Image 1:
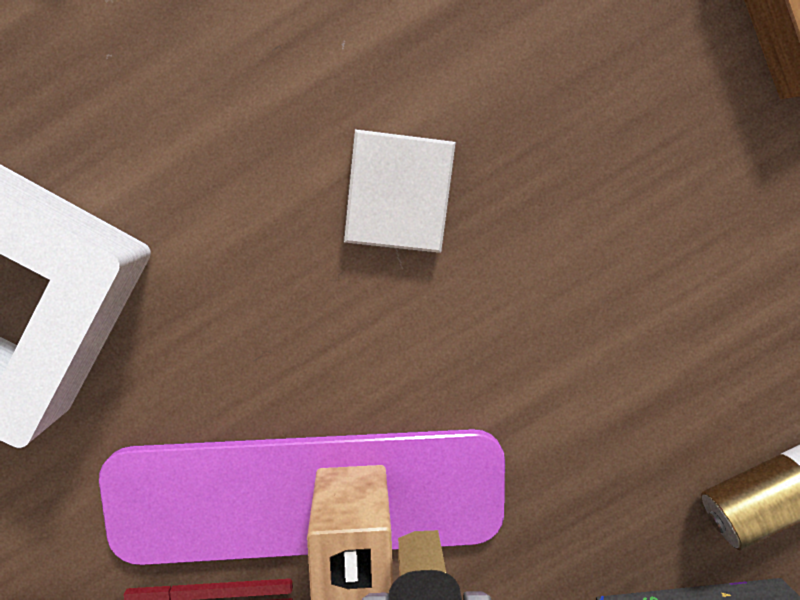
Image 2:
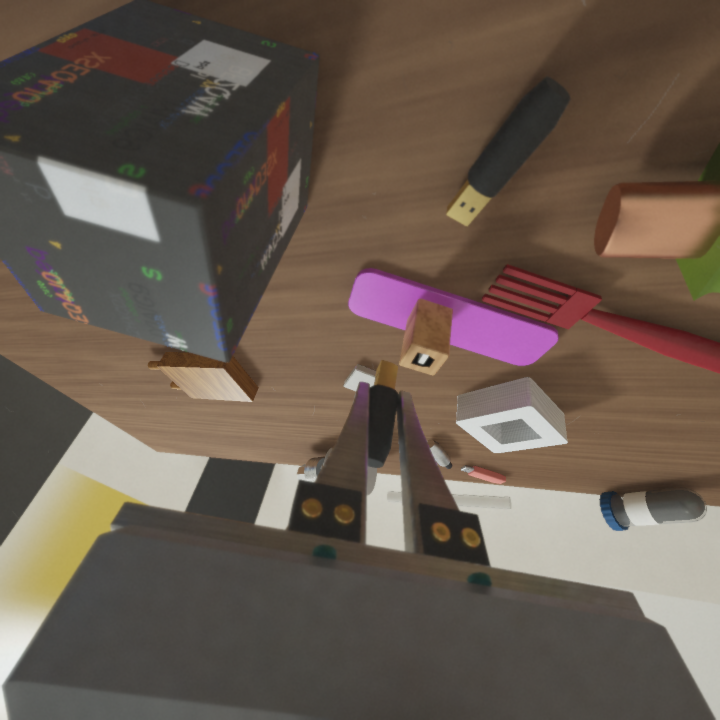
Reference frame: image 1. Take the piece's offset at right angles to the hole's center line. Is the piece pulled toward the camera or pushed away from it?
pulled
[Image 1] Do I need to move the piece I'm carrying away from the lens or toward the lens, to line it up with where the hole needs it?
I need to move it away from the lens.
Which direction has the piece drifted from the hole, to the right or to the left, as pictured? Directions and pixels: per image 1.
It has drifted to the right.
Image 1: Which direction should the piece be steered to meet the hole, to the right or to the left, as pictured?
It should be steered to the left.
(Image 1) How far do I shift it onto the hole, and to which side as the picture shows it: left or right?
13 mm to the left
